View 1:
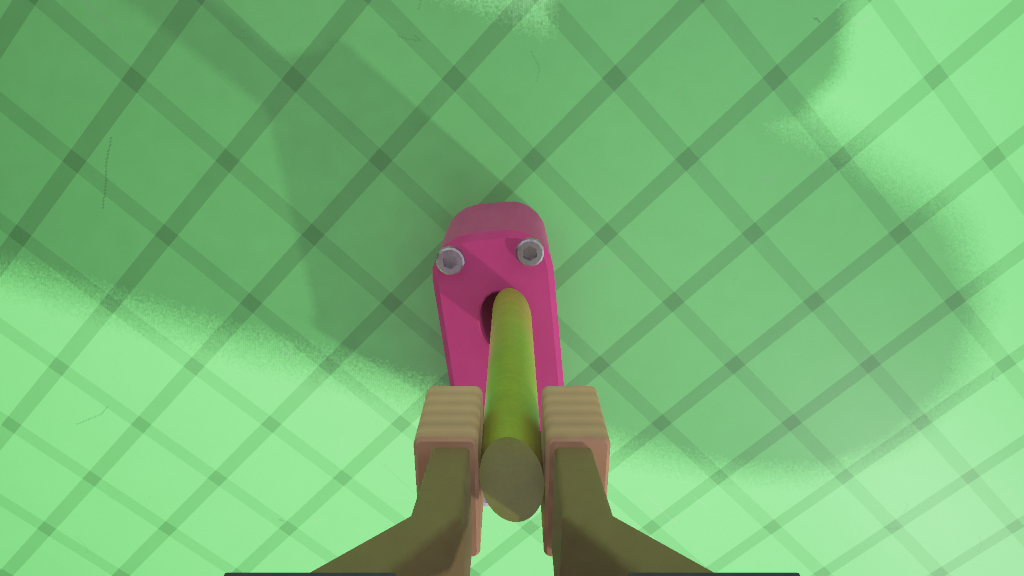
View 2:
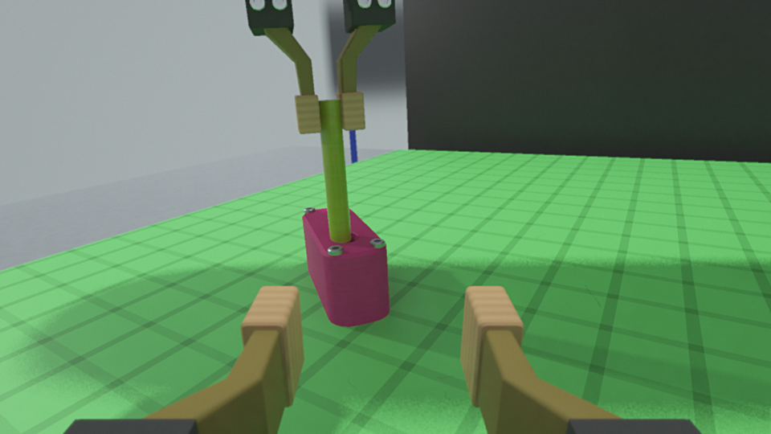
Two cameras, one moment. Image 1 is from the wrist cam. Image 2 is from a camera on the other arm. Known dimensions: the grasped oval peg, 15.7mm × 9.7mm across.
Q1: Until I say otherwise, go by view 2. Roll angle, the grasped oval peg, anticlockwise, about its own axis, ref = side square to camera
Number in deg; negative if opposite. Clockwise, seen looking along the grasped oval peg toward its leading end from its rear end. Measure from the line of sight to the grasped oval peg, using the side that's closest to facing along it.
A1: +13

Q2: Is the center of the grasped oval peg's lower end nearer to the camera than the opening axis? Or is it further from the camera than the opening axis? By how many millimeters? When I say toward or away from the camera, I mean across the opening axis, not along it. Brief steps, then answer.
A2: View 2: leading end at (340, 237), opening at (346, 236)
View 1: leading end at (512, 317), opening at (500, 323)
Let g be the gap along the axis, d the offset away from view 2's camera, and s the offset to the right in view 2
s ≈ -2.8 mm
In view 2 it looks -0.3 mm out along the axis: 0.94 g + 0.34 d = -0.3
In view 1 it looks -1.6 mm out along the axis: 0.4 g + 0.92 d - 0.05 s = -1.6
Solving: g = 0.4 mm, d = -2.1 mm
So: nearer, 2.1 mm

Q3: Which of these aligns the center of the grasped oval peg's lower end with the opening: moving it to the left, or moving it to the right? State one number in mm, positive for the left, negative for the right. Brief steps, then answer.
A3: Leading end at (340, 237), opening at (346, 236)
Gap along the axis ≈ 0.4 mm
Pushed straight in, it lands at (340, 238)
Its miss has a component of 5.7 px to the left
Scale that way ≈ 2.08 px/mm
Offset = 5.7 / 2.08 = 2.7 mm
So: -2.7

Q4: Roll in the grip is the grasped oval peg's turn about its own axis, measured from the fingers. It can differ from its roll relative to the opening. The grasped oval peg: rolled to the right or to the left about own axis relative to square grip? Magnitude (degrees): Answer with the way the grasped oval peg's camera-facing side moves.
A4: right, 8 deg
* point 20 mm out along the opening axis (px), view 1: (498, 358)
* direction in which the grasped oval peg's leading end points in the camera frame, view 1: [0.00, -0.34, 0.94]
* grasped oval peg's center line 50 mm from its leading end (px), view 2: (331, 131)
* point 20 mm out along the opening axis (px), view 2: (342, 196)
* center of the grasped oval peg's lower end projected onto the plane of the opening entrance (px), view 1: (512, 316)

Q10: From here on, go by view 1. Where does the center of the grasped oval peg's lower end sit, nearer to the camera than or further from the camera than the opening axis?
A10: nearer

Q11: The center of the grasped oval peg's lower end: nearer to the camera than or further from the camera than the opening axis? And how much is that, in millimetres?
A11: nearer, 1.9 mm

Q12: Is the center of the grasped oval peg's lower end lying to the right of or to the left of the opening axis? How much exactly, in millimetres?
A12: right, 2.9 mm
